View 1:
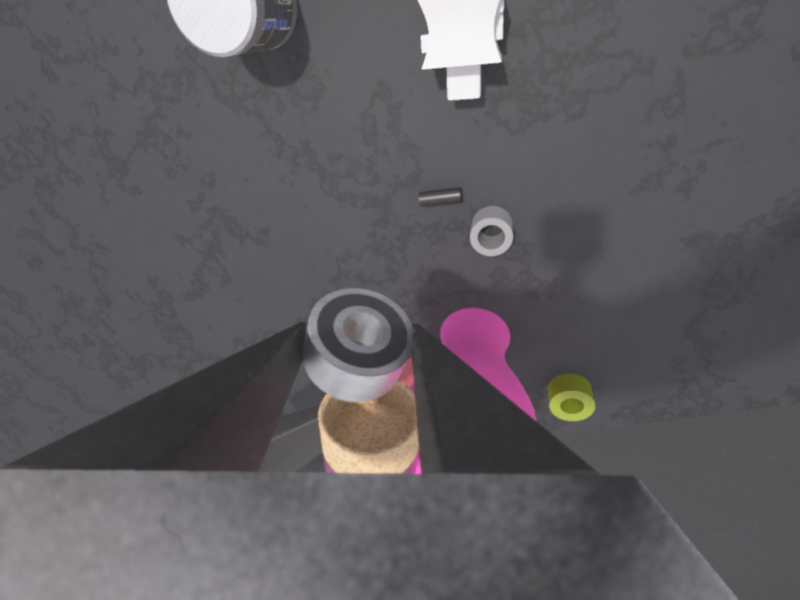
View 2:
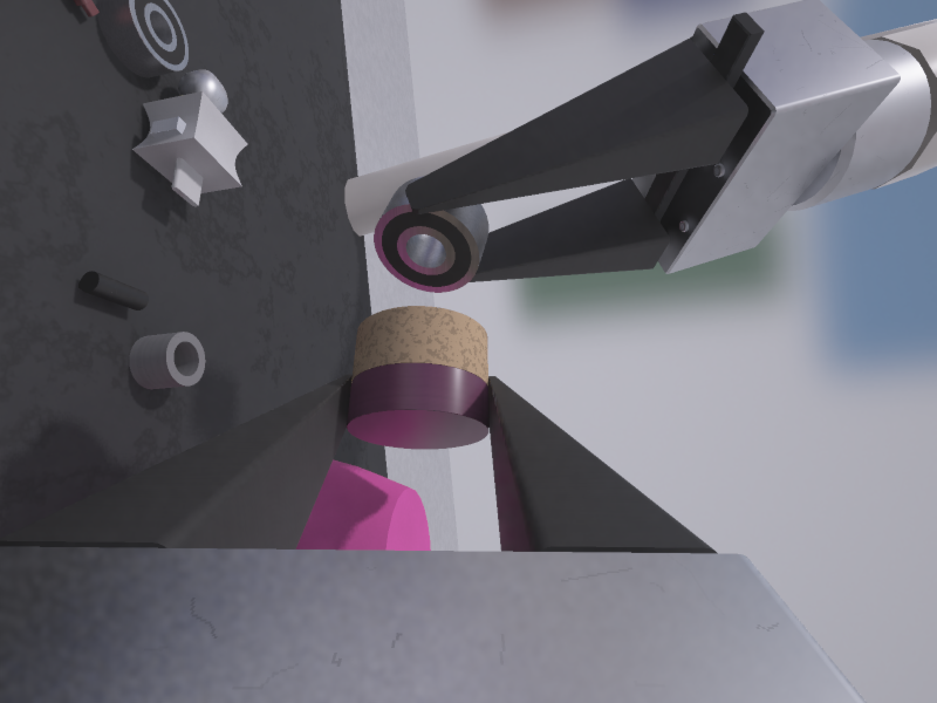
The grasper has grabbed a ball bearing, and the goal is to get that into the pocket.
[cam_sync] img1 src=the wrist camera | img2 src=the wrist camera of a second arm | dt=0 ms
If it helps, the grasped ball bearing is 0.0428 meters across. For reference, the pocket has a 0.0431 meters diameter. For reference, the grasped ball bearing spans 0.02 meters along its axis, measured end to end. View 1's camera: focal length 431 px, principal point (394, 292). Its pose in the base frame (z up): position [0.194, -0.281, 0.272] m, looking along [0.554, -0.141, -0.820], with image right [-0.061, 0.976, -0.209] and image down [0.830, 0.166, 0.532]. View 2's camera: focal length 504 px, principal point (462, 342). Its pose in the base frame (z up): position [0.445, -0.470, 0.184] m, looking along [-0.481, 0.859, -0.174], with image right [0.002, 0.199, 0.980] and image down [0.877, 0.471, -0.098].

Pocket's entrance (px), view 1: (370, 410)
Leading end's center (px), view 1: (353, 355)
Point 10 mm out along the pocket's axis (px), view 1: (369, 395)
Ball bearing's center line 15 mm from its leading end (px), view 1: (360, 335)
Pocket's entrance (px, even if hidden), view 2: (423, 337)
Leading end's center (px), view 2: (425, 251)
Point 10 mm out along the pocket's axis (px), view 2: (424, 314)
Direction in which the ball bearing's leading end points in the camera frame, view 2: [-0.22, 0.73, -0.65]
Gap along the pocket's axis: 34.4 mm
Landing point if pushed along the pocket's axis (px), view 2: (422, 329)
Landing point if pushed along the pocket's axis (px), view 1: (356, 410)
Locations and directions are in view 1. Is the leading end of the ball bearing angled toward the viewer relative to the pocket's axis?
No
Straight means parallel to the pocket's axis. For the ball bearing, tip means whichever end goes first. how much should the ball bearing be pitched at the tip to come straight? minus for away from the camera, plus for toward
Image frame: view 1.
+14.3°
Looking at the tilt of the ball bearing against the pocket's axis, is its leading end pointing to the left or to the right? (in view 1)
Left
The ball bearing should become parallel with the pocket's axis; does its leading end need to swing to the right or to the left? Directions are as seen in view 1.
Right
